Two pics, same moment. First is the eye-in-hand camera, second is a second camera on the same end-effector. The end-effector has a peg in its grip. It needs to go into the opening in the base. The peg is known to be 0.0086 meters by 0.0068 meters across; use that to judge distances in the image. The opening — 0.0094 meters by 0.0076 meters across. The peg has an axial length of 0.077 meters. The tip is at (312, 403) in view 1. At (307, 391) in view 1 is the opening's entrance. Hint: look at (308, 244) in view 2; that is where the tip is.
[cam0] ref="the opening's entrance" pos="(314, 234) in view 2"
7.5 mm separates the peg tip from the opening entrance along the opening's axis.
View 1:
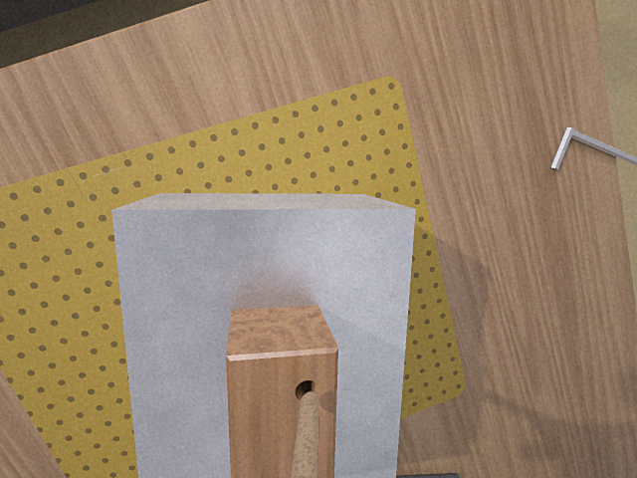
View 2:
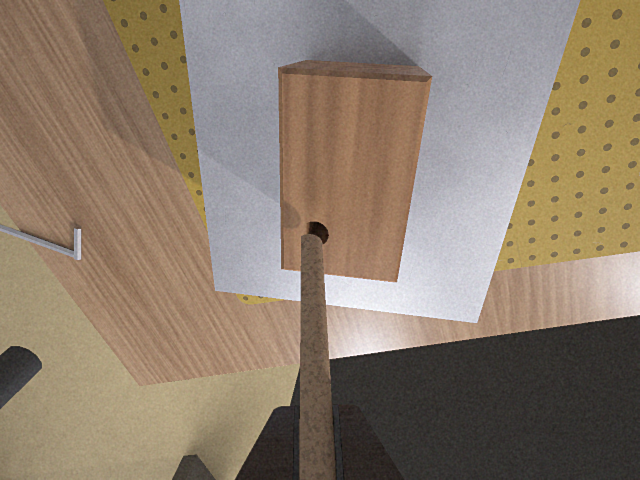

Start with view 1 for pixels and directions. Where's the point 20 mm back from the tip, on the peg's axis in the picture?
(310, 432)
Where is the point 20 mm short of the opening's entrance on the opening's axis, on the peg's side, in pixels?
(316, 427)
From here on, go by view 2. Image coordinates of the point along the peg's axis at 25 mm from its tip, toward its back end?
(309, 306)
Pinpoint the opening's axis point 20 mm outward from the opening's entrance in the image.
(303, 265)
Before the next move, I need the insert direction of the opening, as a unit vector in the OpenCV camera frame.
[0.14, -0.48, 0.87]
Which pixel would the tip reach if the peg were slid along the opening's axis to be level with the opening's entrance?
(312, 233)
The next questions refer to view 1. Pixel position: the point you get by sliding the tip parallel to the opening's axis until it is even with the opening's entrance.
(309, 391)
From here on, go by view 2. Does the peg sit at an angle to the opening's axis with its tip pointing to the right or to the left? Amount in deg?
14 degrees left
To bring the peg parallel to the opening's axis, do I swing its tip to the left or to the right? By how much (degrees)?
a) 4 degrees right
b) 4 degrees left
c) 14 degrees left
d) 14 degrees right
d
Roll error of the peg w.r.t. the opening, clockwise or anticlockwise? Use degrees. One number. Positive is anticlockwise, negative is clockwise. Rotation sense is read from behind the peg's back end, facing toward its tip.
0
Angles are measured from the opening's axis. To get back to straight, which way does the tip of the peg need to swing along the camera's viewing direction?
Away from the camera
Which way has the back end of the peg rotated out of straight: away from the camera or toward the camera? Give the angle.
Away from the camera, 9°
